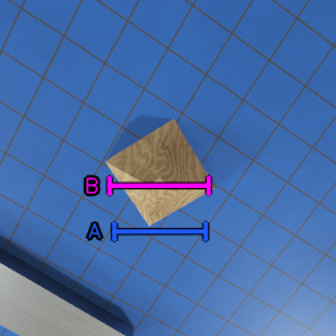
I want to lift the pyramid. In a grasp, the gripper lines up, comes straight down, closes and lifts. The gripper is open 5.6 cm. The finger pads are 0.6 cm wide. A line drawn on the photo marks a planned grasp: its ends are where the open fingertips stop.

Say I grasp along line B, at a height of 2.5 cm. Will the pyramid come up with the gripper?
No
